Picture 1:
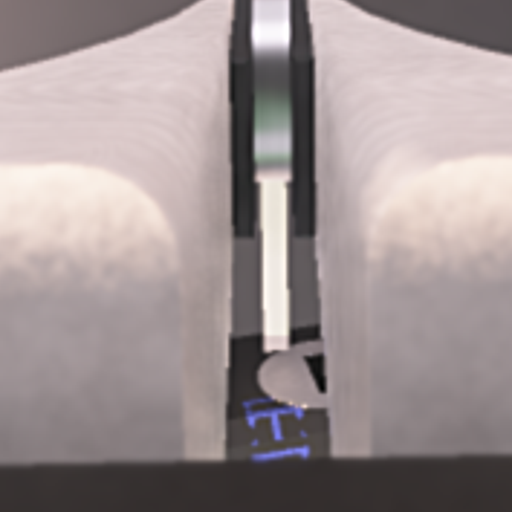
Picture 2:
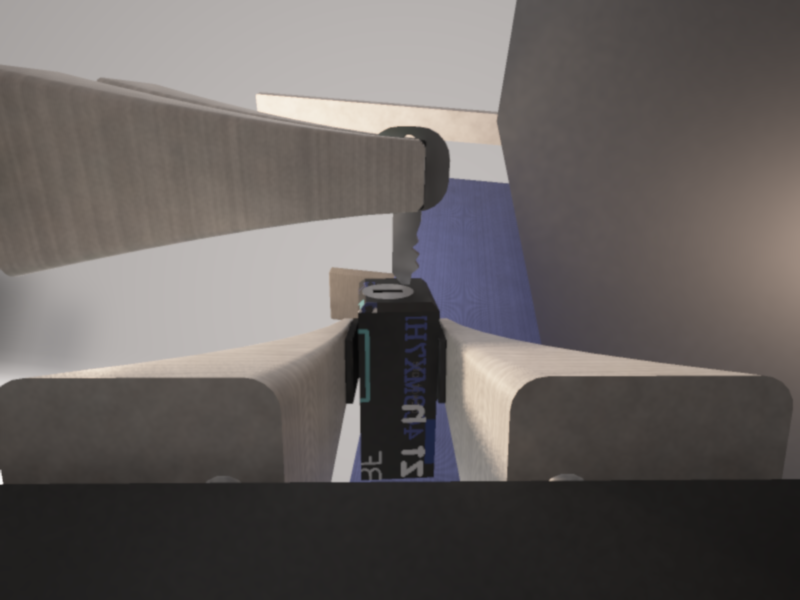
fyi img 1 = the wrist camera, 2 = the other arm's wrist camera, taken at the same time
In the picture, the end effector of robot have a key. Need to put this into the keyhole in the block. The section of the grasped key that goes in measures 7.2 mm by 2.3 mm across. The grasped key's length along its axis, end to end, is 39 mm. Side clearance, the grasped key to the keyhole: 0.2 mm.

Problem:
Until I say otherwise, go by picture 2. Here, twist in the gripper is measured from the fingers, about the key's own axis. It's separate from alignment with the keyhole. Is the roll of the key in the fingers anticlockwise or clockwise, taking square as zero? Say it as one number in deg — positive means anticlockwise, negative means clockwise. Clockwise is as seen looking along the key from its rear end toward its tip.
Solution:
0.0
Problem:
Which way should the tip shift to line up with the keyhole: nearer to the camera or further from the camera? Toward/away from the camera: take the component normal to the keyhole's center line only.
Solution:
nearer
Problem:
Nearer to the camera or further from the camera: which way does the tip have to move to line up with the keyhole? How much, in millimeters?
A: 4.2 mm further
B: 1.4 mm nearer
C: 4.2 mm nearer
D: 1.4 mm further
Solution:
C
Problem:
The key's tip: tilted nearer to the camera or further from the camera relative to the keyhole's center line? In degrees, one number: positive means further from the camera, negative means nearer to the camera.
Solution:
2.9
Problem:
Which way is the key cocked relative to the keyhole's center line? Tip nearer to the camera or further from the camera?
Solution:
further
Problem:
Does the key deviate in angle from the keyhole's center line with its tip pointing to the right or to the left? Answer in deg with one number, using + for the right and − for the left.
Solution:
-0.6
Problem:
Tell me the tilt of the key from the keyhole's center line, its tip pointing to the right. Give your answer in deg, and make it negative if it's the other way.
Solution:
-0.6
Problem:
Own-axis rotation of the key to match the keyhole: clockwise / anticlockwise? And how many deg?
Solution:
anticlockwise, 10.8 degrees
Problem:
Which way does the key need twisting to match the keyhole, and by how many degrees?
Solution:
Counterclockwise, 10.8°
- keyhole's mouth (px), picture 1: (324, 372)
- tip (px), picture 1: (276, 345)
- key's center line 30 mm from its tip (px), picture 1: (271, 63)
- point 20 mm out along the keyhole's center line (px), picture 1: (313, 184)
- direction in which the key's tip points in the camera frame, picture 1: [0.01, 0.98, 0.22]
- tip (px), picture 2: (405, 283)
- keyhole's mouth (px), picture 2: (387, 291)
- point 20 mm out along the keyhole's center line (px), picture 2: (387, 212)
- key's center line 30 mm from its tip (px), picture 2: (408, 165)
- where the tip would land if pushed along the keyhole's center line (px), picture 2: (405, 286)
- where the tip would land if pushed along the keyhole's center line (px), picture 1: (276, 354)
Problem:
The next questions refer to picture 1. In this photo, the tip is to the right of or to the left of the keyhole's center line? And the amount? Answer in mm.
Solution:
left, 4.7 mm
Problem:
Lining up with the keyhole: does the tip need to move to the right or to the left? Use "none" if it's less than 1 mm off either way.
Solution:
right
